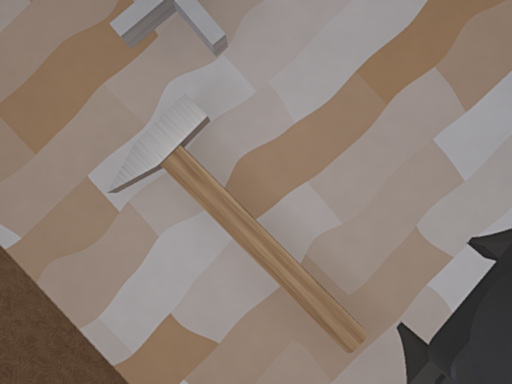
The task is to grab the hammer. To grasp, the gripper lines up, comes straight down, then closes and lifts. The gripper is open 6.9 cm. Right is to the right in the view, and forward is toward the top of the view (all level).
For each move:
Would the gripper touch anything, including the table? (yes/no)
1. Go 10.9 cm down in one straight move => no
